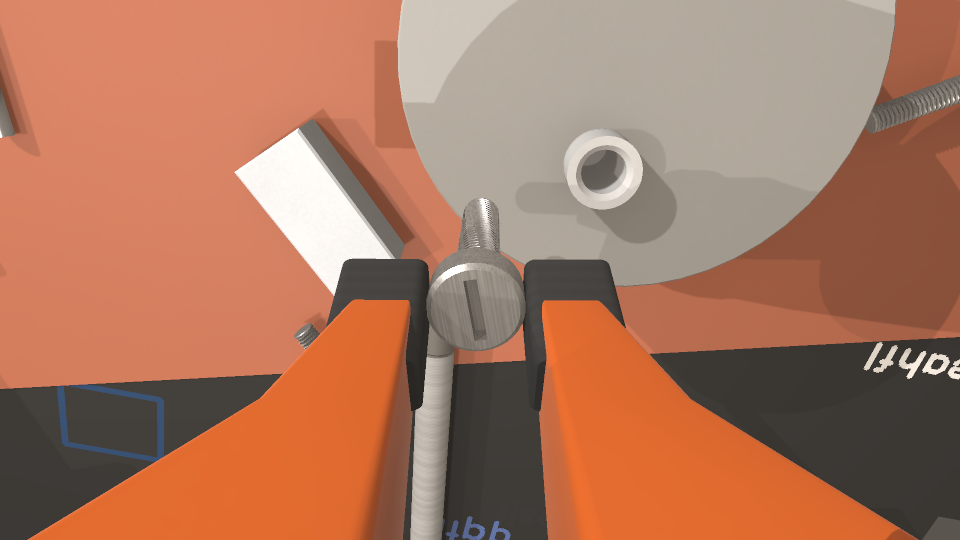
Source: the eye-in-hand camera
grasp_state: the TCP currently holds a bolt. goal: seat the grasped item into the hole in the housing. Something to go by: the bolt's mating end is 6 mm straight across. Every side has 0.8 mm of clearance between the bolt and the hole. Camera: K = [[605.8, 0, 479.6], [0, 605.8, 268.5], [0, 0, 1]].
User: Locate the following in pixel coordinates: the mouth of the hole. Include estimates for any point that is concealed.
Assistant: (604, 173)
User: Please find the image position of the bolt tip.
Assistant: (481, 214)
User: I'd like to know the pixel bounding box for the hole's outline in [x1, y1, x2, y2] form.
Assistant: [581, 151, 627, 195]
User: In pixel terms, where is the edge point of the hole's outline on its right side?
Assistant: (627, 167)
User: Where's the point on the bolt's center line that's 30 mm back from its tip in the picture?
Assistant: (476, 296)
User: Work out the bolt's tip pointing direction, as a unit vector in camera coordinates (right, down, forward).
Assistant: [0.02, -0.41, 0.91]
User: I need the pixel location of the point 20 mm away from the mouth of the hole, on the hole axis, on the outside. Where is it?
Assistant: (629, 212)
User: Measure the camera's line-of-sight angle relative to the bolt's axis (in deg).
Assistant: 19°
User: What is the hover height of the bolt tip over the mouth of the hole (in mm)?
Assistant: 3.9 mm
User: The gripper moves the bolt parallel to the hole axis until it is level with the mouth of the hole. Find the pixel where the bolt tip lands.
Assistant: (481, 206)
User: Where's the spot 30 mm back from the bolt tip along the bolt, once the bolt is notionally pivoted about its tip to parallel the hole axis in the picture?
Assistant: (476, 296)
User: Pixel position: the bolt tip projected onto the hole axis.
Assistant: (608, 180)
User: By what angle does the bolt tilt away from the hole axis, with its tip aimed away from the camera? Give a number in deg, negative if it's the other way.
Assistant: 0
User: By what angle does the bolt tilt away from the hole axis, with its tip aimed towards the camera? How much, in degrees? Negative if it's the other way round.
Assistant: 0
